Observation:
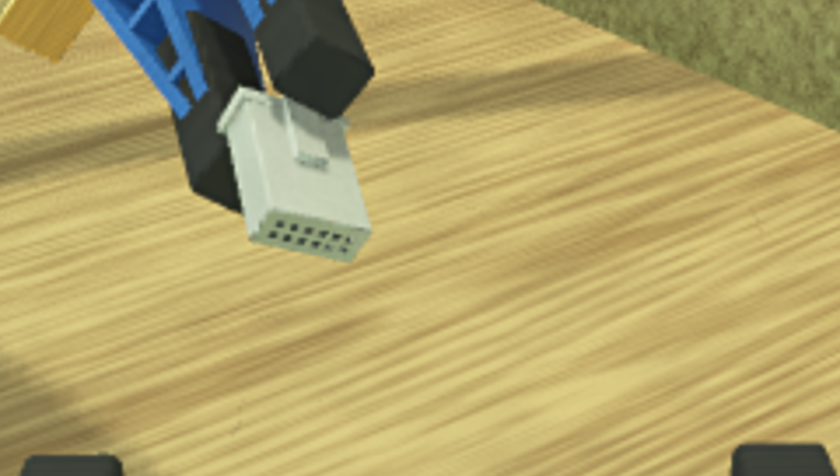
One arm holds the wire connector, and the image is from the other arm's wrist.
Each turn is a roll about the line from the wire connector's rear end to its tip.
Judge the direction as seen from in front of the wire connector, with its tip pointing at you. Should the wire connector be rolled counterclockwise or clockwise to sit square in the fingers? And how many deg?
clockwise, 11 degrees
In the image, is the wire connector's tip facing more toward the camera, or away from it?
toward
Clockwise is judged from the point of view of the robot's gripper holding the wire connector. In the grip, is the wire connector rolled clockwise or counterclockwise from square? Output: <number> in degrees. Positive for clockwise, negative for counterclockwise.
11
